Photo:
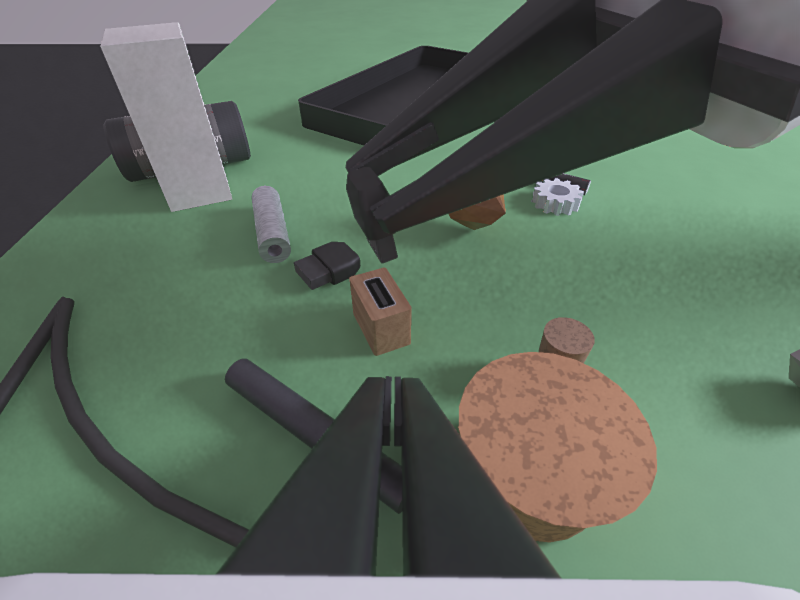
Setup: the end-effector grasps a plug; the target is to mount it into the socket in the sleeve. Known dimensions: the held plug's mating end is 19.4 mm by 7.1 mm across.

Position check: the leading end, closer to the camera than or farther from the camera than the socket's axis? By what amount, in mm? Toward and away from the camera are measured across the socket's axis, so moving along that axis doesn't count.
4 mm closer
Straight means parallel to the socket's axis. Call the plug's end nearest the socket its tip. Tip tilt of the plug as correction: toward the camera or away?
As correction, the tip should be tilted 3° away from the camera.
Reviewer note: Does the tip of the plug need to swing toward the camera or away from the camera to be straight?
The tip needs to swing 3° away from the camera.
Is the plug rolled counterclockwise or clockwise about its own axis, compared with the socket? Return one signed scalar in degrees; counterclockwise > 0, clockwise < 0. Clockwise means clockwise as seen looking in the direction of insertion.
-3
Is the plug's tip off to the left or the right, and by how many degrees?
The right, 10°
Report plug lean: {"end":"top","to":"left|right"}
{"end":"top","to":"left"}
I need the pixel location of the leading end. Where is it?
[382, 249]
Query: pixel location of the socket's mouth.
[379, 292]
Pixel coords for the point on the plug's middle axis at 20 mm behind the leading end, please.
[370, 204]
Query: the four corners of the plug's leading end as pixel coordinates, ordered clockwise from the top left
[366, 240], [382, 234], [398, 258], [381, 264]
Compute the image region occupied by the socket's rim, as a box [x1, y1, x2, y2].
[363, 277, 395, 309]
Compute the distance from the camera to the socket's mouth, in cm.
19.5 cm
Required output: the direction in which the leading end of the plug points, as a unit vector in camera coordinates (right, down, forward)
[0.18, 0.74, 0.65]
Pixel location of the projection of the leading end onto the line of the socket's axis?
[376, 242]
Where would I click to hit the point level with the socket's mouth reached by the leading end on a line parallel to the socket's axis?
[384, 299]
